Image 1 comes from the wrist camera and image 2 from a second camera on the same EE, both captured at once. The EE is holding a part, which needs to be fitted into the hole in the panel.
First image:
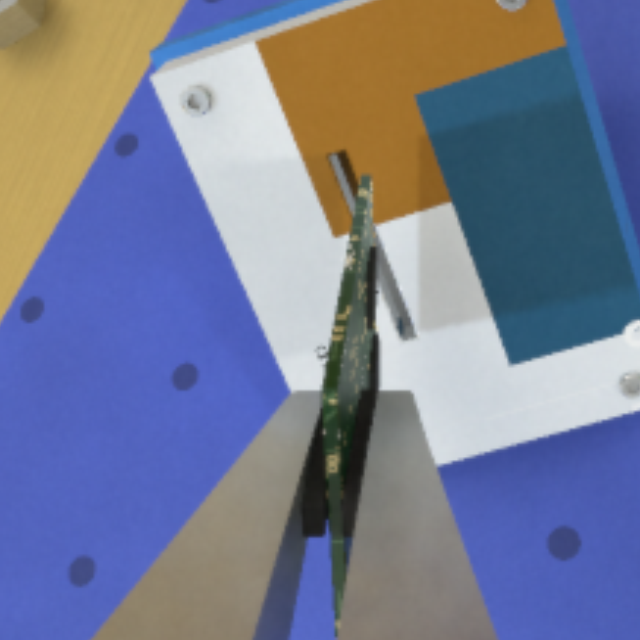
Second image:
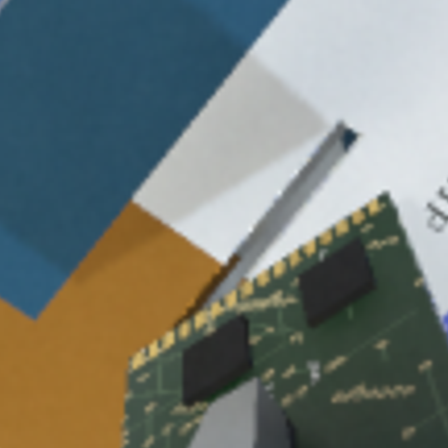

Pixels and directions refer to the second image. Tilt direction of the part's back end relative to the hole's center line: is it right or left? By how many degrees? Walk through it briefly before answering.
Tip at (261, 280)
20 mm back along its center line: (271, 357)
If it were straight, that would be at (270, 364)
The difference has a component of 1.2 px right
At about 10.5 px/mm, that's 1.2 / 10.5 = 0.1 mm
Its back end leans asin(0.1 / 20) = 0° that way
So: 0°
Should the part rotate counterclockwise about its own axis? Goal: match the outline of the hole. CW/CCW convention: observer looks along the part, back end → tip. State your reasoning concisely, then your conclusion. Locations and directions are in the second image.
Across its tip, its midline runs from (132, 363) to (390, 195)
Matched to the hole, that would run from (167, 397) to (356, 160)
So it's rolled about 19° clockwise
So: yes
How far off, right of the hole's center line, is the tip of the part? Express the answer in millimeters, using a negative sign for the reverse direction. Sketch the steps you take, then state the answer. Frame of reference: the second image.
Tip at (261, 280), hole at (256, 245)
Gap along the axis ≈ 10.1 mm
Pushed straight in, it lands at (256, 244)
Its miss has a component of 1.0 px right
Scale that way ≈ 8.81 px/mm
Offset = 1.0 / 8.81 = 0.1 mm
So: 0.1
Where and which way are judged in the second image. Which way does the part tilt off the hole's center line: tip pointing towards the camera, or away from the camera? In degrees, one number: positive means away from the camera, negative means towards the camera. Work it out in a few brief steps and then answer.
Tip at (261, 280)
20 mm back along its center line: (271, 357)
If it were straight, that would be at (270, 364)
The difference has a component of 6.9 px towards the camera
At about 9.63 px/mm, that's 6.9 / 9.63 = 0.7 mm
Its back end leans asin(0.7 / 20) = 2° that way, so its tip points away from the camera
So: 2
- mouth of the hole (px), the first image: (374, 250)
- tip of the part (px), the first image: (369, 275)
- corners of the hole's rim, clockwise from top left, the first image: (328, 156), (345, 150), (417, 338), (402, 342)
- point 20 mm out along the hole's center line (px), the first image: (363, 301)
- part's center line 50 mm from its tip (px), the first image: (346, 454)
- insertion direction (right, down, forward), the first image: [0.02, -0.42, 0.91]
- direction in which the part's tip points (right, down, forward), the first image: [-0.01, -0.44, 0.90]
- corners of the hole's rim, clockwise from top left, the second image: (340, 121), (360, 136), (174, 365), (154, 351)
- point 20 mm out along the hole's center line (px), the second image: (264, 320)
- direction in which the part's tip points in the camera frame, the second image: [-0.08, -0.19, 0.98]
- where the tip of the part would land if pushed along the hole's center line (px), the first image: (375, 251)
